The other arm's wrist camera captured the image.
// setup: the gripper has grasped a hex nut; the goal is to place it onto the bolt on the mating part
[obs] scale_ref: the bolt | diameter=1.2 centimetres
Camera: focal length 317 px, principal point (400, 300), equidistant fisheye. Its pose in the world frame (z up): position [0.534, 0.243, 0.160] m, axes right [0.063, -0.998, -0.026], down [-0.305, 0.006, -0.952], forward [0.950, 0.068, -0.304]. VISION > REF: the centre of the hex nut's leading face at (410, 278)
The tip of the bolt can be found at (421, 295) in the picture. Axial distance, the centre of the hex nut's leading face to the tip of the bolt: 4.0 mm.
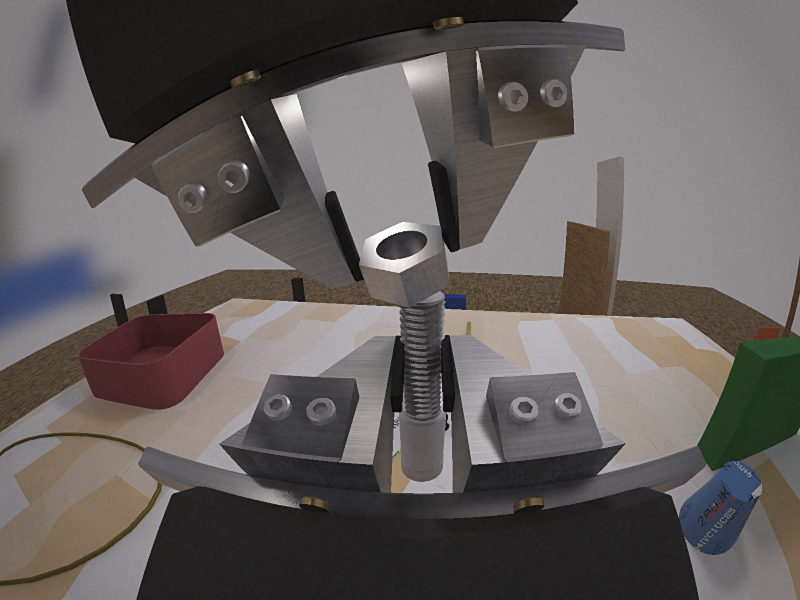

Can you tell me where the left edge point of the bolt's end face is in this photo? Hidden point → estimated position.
(398, 295)
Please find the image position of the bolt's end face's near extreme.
(422, 303)
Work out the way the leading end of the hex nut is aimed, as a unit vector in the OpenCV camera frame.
[0.23, 0.73, 0.64]
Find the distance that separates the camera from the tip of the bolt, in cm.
7.9 cm
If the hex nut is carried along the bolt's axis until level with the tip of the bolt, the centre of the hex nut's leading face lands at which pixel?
(411, 292)
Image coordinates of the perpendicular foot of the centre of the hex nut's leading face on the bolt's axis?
(421, 279)
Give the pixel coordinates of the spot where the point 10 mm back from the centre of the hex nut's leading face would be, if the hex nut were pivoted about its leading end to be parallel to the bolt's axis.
(409, 238)
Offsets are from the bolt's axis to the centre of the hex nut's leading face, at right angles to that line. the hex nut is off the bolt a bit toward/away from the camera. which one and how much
away, 2 mm
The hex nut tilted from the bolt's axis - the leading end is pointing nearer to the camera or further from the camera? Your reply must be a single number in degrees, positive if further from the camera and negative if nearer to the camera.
21
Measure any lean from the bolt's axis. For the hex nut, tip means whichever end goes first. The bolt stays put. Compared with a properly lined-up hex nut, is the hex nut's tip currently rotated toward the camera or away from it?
The tip is rotated 21° away from the camera.
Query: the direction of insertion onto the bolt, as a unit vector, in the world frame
[0.06, -0.01, -1.00]
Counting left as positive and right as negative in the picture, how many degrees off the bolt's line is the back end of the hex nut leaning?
11°
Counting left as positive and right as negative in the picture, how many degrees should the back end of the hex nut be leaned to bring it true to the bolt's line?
-11°
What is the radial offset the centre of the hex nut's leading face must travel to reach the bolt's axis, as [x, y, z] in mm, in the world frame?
[-1.7, -2.8, -0.1]
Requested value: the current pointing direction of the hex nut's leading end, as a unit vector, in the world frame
[0.40, -0.18, -0.90]
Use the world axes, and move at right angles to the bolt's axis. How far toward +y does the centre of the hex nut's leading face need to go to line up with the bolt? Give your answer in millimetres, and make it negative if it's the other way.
-3
